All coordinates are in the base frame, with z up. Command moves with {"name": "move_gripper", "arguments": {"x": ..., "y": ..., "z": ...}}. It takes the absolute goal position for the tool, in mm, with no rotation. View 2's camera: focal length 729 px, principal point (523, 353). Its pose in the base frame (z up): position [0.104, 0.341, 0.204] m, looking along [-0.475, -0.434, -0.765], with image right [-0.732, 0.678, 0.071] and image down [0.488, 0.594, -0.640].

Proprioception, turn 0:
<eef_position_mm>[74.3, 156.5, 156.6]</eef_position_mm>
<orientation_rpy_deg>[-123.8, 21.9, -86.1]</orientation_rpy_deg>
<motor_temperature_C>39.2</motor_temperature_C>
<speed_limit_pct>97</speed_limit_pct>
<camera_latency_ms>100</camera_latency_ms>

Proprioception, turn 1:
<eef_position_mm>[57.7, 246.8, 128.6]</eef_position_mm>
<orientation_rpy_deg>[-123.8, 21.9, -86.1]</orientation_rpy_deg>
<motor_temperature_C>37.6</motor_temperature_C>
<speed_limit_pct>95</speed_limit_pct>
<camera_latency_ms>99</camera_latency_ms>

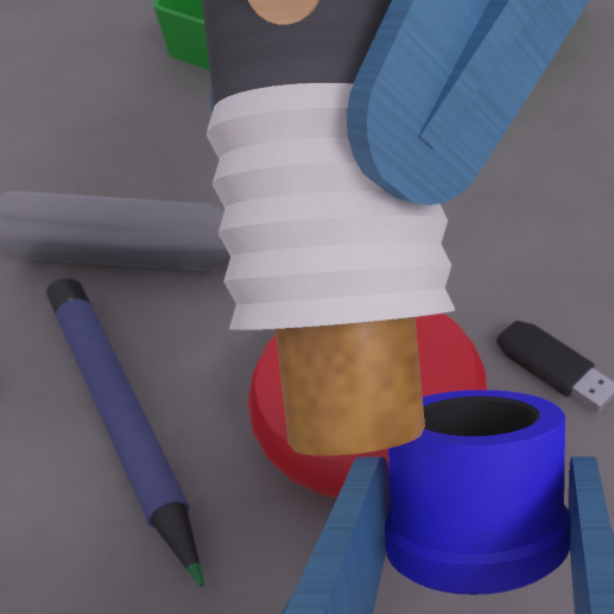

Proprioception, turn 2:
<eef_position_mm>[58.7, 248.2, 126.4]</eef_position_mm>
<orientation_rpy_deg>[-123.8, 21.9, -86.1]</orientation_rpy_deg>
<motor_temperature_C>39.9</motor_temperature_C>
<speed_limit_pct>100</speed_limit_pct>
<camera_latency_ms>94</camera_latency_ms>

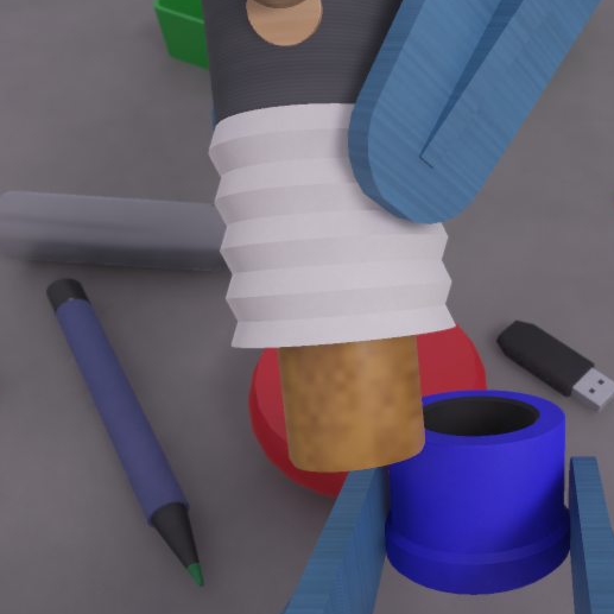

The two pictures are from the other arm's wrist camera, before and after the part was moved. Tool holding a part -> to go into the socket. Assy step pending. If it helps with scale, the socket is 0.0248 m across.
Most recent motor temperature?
39.9 C

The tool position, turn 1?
[57.7, 246.8, 128.6]

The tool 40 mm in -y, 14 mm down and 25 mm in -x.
{"name": "move_gripper", "arguments": {"x": 33.7, "y": 208.2, "z": 112.4}}

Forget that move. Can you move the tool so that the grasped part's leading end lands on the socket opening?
{"name": "move_gripper", "arguments": {"x": 30.0, "y": 246.5, "z": 110.2}}
